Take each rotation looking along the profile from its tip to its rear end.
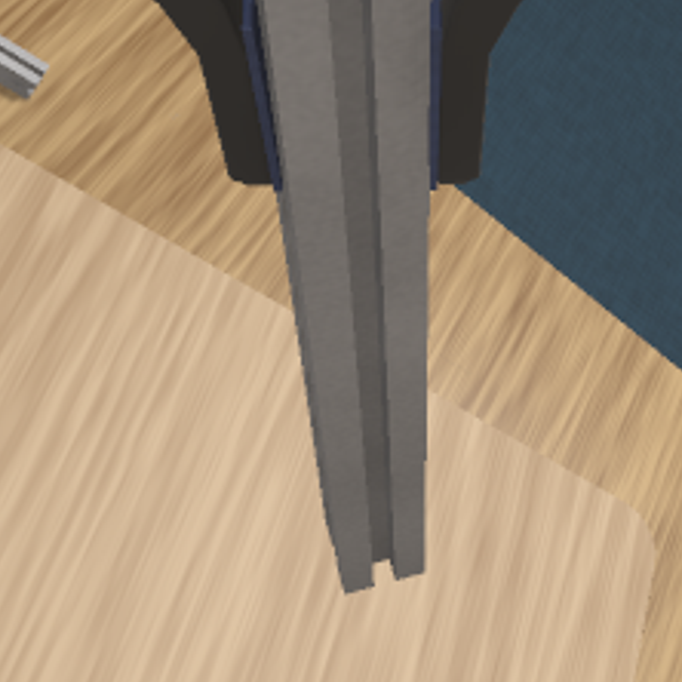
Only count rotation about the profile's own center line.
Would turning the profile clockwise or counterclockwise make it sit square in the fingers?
Counterclockwise
